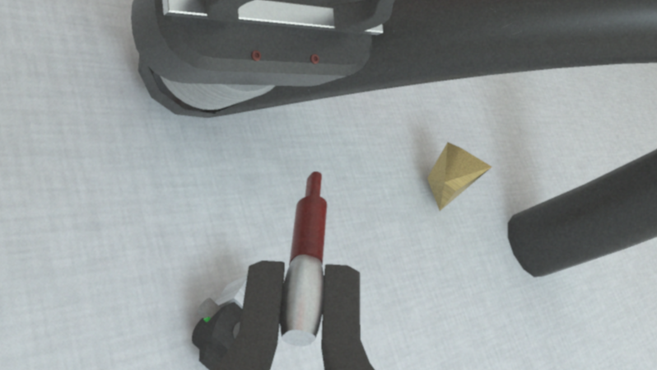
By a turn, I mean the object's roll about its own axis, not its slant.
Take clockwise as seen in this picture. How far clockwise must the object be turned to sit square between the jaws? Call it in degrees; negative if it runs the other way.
-26

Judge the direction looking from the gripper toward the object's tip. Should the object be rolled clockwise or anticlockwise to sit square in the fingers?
Anticlockwise

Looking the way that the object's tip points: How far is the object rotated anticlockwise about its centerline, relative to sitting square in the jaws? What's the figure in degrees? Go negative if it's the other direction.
-26

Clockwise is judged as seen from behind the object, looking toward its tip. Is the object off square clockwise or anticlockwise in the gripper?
Clockwise
